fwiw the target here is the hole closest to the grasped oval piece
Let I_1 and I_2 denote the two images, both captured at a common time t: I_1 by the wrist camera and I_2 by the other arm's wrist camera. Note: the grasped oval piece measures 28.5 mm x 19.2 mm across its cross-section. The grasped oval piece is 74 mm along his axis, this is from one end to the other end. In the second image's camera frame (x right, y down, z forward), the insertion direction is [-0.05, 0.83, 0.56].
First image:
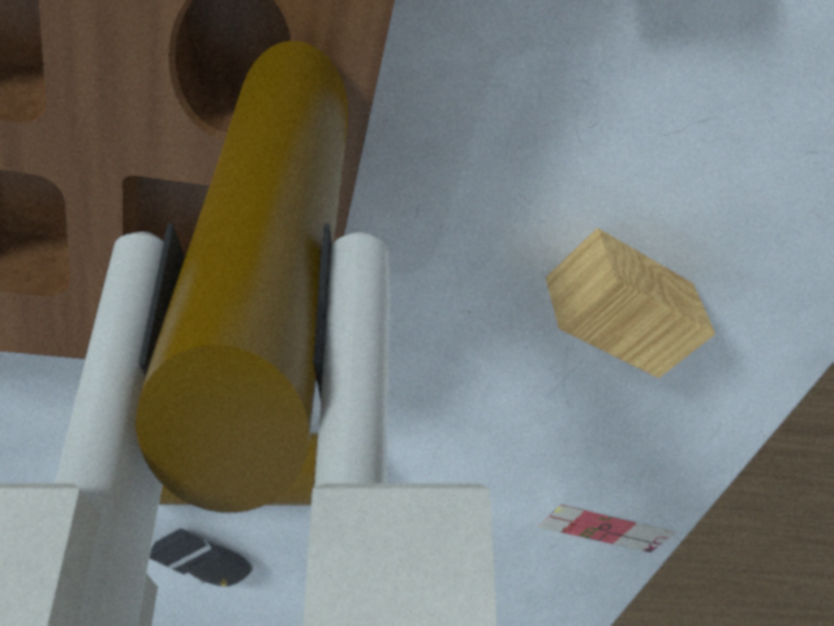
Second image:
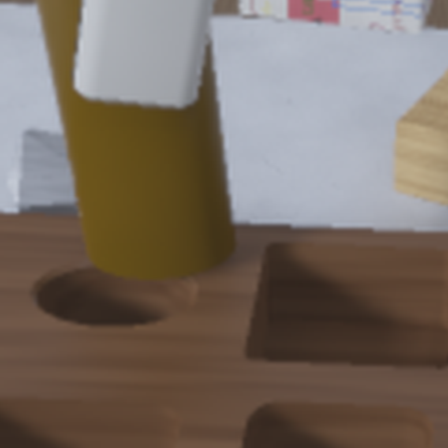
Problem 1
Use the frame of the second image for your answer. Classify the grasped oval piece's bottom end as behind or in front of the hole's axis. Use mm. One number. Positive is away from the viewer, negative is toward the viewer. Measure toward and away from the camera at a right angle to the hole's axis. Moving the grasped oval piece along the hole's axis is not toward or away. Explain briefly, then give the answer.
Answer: The second image: tip at (162, 247), hole at (115, 291)
The first image: tip at (293, 117), hole at (233, 64)
Let g be the gap along the axis, d the offset away from the second image's camera, and s the offset to the right in the second image
s ≈ 9.4 mm
In the second image it looks 7.5 mm out along the axis: 0.81 g + 0.59 d - 0.01 s = 7.5
In the first image it looks 11.5 mm across the axis (right is positive): 0.96 d + 0.29 s = 11.5
Solving: g = 2.7 mm, d = 9.1 mm
Answer: 9.1
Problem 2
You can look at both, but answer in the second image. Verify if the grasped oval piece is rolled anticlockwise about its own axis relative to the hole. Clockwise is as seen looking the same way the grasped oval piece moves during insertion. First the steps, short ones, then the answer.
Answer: Across its tip, its midline runs from (88, 249) to (235, 245)
Matched to the hole, that would run from (89, 246) to (235, 247)
So it's rolled about 3° anticlockwise
Answer: Yes
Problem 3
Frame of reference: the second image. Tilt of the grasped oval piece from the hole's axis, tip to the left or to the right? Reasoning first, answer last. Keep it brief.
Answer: Tip at (162, 247)
30 mm back along its center line: (141, 118)
If it were straight, that would be at (151, 110)
The difference has a component of 11.1 px to the left
At about 5.66 px/mm, that's 11.1 / 5.66 = 2.0 mm
Its rear end leans asin(2.0 / 30) = 4° that way, so its tip points to the right
Answer: Right
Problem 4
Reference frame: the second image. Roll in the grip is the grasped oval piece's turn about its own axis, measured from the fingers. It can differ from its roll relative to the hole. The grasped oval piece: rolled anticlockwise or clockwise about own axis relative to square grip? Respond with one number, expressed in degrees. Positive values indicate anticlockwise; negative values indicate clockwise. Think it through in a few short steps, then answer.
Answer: Across its tip, its midline runs from (88, 249) to (235, 245)
Square in the fingers, that would run from (87, 256) to (235, 237)
So it's rolled about 10° clockwise
Answer: -10
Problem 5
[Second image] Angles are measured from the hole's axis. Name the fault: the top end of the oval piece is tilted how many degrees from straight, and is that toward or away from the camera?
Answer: 4 degrees toward the camera
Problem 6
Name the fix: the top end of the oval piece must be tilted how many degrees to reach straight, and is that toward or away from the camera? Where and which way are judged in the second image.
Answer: 4 degrees away from the camera
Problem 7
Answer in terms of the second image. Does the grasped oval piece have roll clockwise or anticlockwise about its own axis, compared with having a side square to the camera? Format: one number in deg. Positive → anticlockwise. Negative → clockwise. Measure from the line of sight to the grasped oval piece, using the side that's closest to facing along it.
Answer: -12
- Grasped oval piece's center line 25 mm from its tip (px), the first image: (276, 195)
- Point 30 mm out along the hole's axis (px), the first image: (218, 165)
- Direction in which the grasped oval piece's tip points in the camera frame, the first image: [0.00, -0.65, 0.76]
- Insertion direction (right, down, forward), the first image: [-0.07, -0.70, 0.71]
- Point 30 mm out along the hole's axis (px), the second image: (101, 153)
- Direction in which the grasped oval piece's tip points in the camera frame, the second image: [0.00, 0.78, 0.62]
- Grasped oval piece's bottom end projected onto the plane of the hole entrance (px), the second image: (162, 258)
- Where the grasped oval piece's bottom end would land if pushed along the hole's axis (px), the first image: (294, 109)
